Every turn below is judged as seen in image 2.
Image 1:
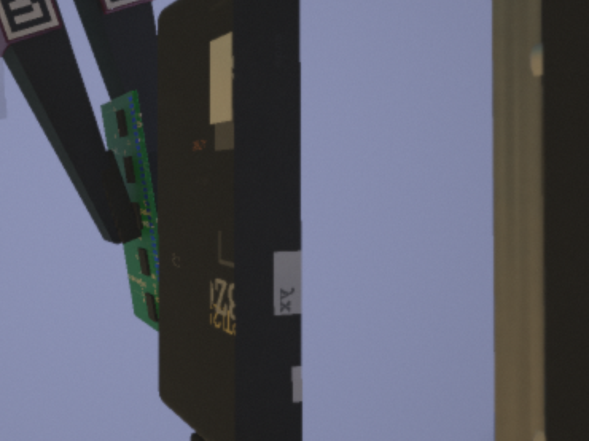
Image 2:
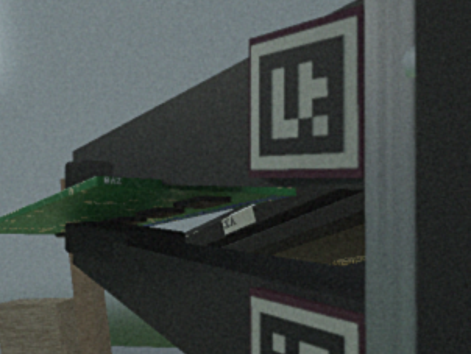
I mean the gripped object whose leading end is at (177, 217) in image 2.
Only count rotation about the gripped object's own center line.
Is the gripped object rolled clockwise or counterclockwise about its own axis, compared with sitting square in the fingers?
Counterclockwise
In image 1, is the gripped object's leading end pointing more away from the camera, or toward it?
Toward
